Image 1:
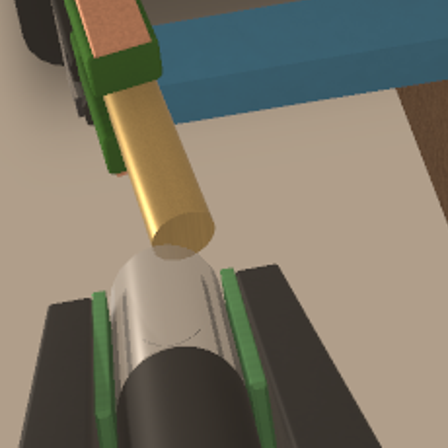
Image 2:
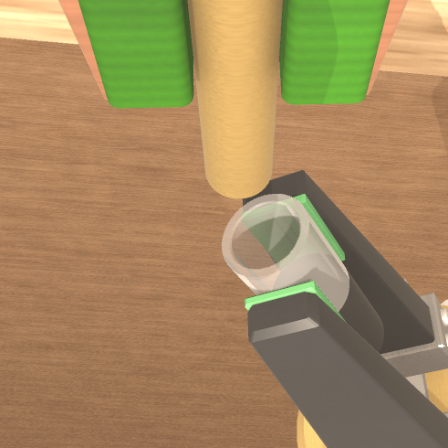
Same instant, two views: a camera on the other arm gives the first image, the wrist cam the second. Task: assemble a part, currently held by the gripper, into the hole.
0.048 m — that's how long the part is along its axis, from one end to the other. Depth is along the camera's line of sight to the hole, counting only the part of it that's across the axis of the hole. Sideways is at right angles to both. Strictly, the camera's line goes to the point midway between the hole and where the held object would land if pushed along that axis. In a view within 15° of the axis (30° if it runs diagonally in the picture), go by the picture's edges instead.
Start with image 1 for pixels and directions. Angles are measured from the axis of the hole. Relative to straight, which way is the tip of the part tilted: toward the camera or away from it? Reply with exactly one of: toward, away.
away

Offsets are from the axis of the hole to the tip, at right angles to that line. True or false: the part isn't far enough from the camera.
True

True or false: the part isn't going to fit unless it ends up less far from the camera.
False

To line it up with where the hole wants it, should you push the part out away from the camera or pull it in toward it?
Push out

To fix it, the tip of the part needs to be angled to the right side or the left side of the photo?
It needs to be angled to the left side.

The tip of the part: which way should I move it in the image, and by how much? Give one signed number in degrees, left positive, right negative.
8°

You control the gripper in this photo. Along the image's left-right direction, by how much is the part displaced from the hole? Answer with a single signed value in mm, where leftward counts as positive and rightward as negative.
-5 mm

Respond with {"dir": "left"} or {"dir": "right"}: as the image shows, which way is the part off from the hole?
{"dir": "right"}
